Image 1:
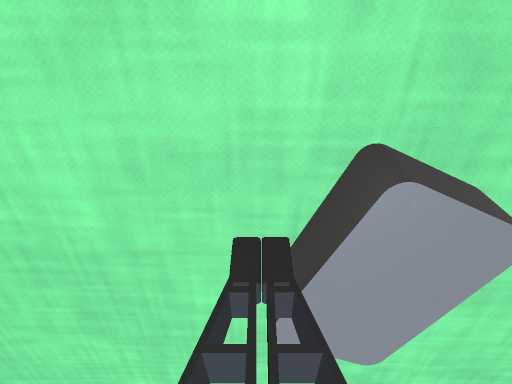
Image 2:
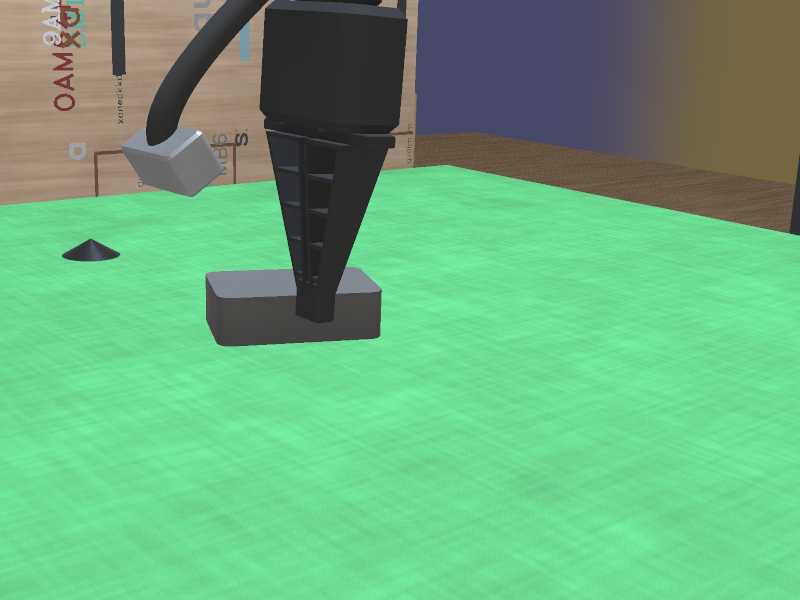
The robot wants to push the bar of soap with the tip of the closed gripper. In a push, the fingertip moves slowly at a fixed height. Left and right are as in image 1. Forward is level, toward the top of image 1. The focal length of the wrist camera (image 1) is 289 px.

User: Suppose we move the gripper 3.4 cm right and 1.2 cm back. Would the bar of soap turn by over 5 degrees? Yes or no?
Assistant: No

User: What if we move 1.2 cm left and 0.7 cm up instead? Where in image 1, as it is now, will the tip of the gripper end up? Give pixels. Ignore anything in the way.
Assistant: (227, 261)

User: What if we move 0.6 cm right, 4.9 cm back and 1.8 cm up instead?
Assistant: (275, 363)

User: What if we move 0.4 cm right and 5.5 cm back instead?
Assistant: (267, 331)
